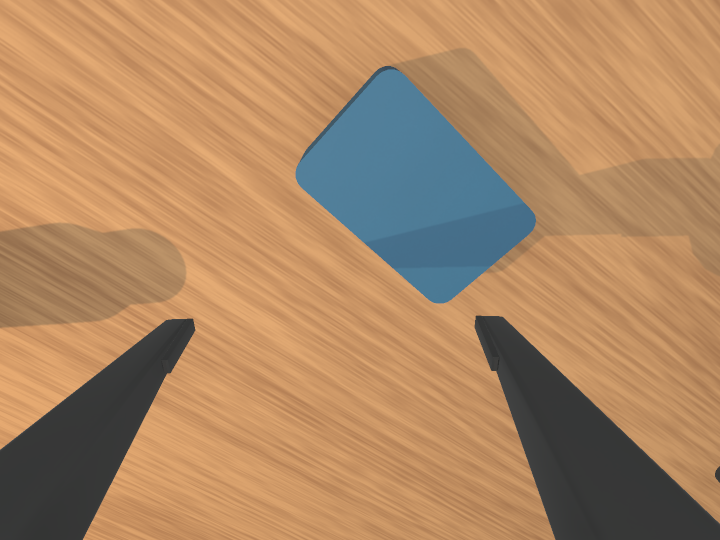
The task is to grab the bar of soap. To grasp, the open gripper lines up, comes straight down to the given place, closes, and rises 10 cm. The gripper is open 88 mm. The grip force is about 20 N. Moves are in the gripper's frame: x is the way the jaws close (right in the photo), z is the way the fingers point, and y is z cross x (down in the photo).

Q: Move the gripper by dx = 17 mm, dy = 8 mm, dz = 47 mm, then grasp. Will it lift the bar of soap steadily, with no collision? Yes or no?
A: No
